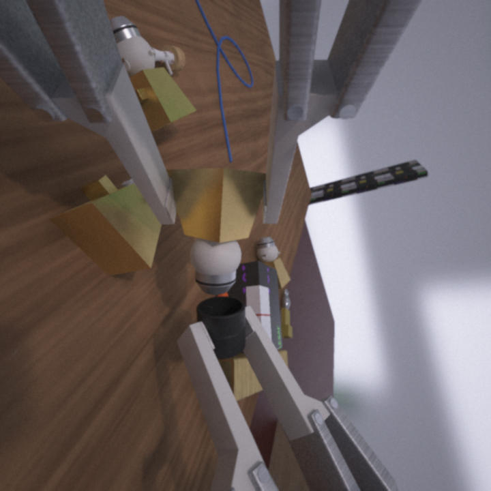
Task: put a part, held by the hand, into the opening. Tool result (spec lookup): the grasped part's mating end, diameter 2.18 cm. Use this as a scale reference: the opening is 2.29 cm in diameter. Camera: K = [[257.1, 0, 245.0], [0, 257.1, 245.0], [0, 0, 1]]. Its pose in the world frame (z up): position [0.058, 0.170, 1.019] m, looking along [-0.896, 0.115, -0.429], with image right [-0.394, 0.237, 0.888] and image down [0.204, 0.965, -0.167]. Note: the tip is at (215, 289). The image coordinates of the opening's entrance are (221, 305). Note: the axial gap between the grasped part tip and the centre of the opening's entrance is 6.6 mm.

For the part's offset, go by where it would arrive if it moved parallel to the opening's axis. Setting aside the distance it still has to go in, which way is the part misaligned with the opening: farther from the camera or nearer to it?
Farther
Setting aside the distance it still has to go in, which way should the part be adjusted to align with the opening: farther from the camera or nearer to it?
Nearer
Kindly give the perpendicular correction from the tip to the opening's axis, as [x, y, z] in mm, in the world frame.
[4.4, 1.4, 5.5]
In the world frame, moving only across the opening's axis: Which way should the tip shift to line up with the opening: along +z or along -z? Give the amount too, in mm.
+z, 5.5 mm
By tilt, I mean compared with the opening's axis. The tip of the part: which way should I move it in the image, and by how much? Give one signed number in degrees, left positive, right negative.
-3°
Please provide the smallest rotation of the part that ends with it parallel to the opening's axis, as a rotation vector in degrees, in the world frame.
[2, 0, 1]
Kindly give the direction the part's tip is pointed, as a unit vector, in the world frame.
[0.03, 0.96, -0.29]
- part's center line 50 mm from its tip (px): (217, 197)
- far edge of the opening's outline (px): (220, 297)
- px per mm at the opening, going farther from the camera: 0.8
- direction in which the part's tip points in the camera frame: [-0.04, 0.98, 0.21]
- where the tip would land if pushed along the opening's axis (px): (215, 300)
